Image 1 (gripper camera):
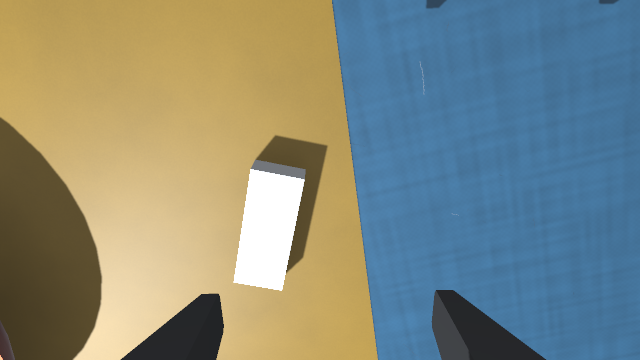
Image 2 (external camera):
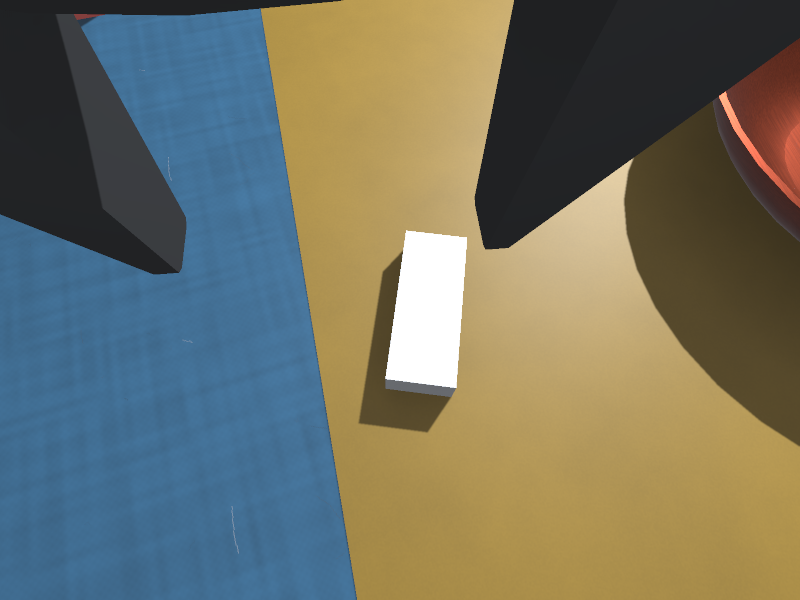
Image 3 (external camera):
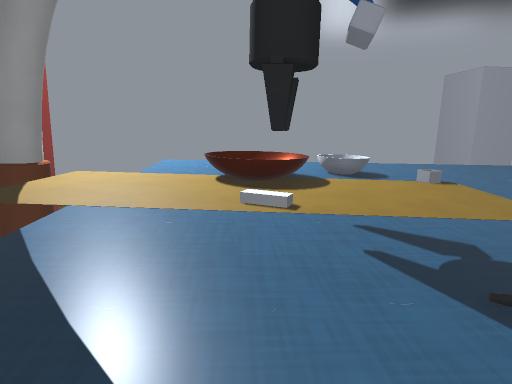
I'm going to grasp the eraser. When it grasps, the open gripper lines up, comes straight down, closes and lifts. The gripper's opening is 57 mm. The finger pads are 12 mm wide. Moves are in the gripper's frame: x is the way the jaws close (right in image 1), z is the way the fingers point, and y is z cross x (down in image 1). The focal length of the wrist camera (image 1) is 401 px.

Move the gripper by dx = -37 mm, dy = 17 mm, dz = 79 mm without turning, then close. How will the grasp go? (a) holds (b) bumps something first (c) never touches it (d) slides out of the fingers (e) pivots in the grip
a

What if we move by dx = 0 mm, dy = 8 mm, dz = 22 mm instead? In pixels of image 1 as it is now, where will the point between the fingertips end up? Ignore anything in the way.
(326, 283)
